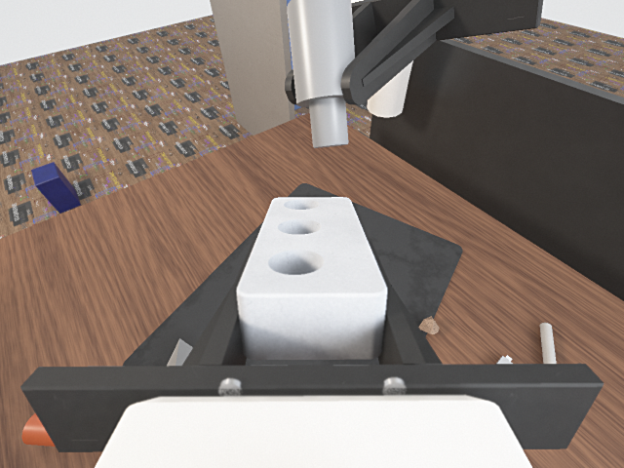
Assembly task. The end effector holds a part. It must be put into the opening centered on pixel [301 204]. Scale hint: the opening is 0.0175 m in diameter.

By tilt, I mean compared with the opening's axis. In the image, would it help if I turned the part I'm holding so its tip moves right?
No
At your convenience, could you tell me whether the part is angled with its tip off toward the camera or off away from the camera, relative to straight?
Toward
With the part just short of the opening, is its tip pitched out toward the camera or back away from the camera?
Out toward the camera
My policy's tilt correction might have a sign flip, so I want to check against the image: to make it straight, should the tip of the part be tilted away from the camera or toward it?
The tip should be tilted away from the camera.
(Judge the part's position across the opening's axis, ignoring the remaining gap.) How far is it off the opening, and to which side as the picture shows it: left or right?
13.4 mm to the right
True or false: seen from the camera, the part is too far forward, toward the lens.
True
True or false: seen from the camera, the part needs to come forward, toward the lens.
False
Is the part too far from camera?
No
